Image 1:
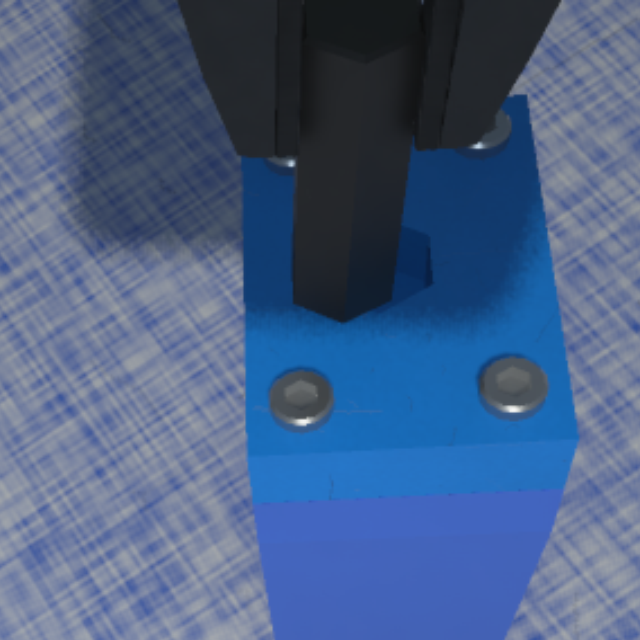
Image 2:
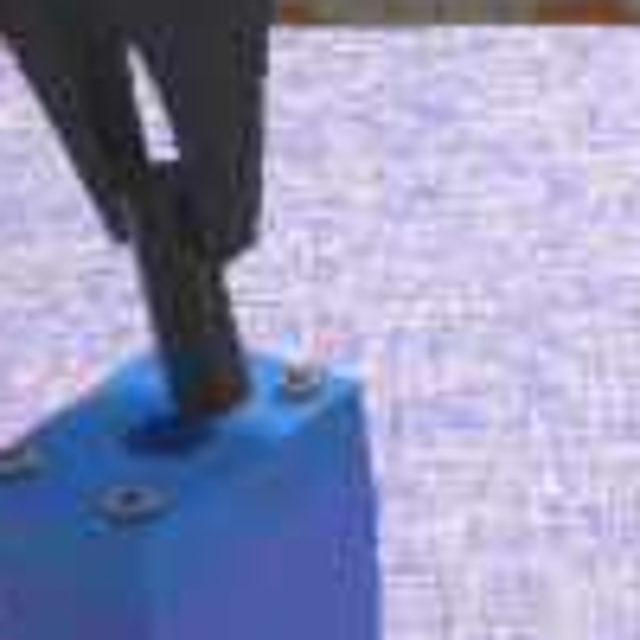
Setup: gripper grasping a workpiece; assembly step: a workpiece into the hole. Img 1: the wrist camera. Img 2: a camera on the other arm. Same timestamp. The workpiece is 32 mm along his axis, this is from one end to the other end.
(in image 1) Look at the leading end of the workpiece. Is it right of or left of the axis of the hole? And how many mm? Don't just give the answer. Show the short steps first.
Tip at (340, 283), hole at (375, 263)
Gap along the axis ≈ 3.4 mm
Pushed straight in, it lands at (340, 304)
Its miss has a component of 34.7 px left
Scale that way ≈ 9.92 px/mm
Offset = 34.7 / 9.92 = 3.5 mm
Answer: left, 3.5 mm

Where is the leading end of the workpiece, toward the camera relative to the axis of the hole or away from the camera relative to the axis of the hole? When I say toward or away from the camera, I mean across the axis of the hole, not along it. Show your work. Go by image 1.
Image 1: tip at (340, 283), hole at (375, 263)
Image 2: tip at (212, 401), hole at (168, 435)
Let g be the gap along the axis, d the offset away from image 1's camera, and s the offset to the right in image 1
s ≈ -3.5 mm
In image 1 it looks -1.9 mm out along the axis: 0.62 g + 0.78 d + 0.02 s = -1.9
In image 2 it looks 3.4 mm out along the axis: 0.87 g - 0.33 d + 0.37 s = 3.4
Solving: g = 3.5 mm, d = -5.1 mm
Answer: toward

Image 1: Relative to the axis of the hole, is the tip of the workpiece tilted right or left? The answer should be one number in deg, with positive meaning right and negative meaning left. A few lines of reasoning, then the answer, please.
Tip at (340, 283)
30 mm back along its center line: (360, 32)
If it were straight, that would be at (338, 48)
The difference has a component of 21.2 px right
At about 12.8 px/mm, that's 21.2 / 12.8 = 1.7 mm
Its tail end leans asin(1.7 / 30) = 3° that way, so its tip points left
Answer: -3

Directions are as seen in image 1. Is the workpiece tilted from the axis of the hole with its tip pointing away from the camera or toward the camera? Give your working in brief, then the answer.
If it were straight, the workpiece would be seen about 38° from end-on
It's seen about 41° from end-on
Its tail end leans 41 - 38 = 3° away from the camera, so its tip points toward the camera
Answer: toward
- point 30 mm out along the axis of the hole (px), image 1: (382, 33)
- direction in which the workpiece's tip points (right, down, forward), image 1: [0.10, 0.50, 0.86]
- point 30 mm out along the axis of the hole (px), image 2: (133, 222)
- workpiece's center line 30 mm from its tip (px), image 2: (160, 190)
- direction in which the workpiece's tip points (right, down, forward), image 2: [0.18, 0.93, 0.32]
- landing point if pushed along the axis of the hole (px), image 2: (215, 424)

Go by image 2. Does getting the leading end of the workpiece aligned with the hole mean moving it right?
no

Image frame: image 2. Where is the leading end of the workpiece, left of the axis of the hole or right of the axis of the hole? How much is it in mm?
right, 6.1 mm
